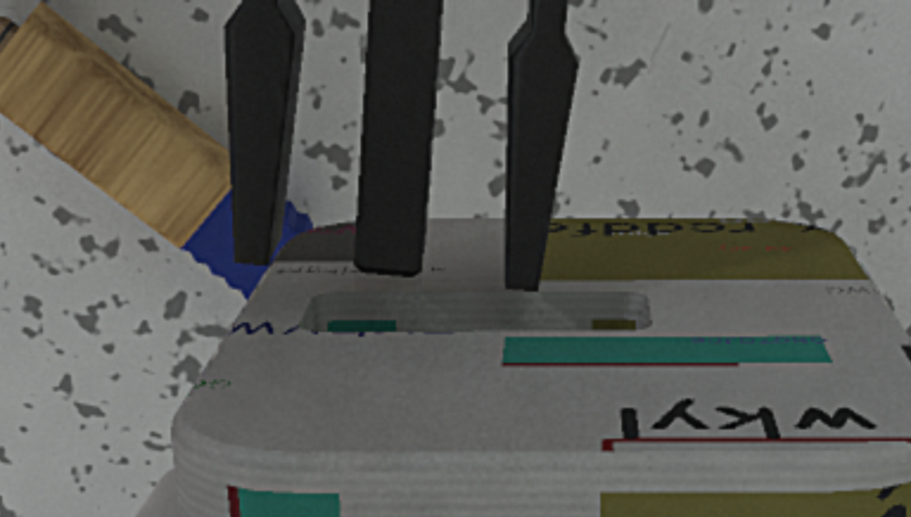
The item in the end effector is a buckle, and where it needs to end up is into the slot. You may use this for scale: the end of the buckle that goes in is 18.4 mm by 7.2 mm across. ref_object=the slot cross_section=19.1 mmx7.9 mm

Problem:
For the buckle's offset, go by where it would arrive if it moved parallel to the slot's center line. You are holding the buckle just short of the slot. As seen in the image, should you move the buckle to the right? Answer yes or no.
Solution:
Yes
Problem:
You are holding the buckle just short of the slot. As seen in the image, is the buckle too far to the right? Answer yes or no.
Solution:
No
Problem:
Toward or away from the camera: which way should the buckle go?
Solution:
Toward the camera
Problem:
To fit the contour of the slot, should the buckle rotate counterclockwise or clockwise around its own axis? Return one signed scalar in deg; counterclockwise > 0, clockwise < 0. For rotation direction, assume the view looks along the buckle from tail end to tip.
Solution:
-2.4
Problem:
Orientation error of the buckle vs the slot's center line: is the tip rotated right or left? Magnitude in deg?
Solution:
left, 6.4 deg
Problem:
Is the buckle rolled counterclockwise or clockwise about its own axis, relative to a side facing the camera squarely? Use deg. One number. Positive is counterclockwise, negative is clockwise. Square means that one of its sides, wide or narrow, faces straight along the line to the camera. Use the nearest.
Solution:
-2.0
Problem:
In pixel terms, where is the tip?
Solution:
(390,261)
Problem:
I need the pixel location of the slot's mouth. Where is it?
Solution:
(477,310)
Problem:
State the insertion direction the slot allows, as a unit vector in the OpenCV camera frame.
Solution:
[0.00, 0.91, 0.42]
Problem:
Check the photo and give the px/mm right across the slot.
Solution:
18.0
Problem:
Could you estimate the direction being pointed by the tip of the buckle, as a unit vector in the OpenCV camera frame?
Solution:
[-0.11, 0.91, 0.41]
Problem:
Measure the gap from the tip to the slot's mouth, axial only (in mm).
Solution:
2 mm
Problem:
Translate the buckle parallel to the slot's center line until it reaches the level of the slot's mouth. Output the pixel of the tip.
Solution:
(392,299)
